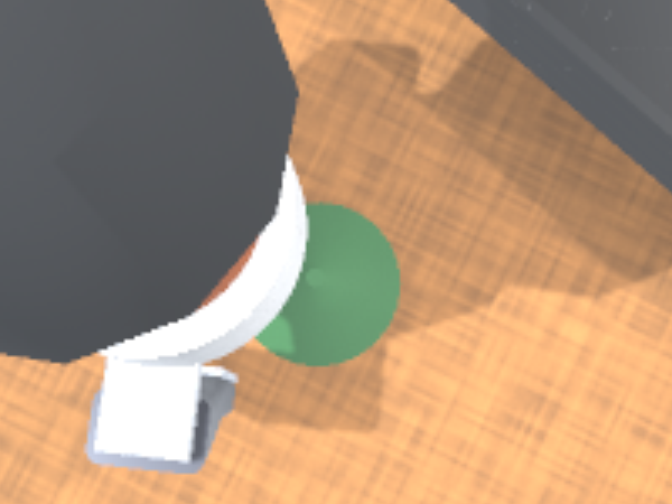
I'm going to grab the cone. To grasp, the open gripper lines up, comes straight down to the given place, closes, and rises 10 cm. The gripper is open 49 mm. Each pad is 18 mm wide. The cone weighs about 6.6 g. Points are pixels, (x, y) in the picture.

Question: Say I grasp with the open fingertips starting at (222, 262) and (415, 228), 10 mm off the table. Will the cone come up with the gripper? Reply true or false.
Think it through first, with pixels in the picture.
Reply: Way in: clear.
The fingers overlap it by 5 mm from their tips.
They meet a corner or a slope.
That's too steep for friction to hold.
Answer: false
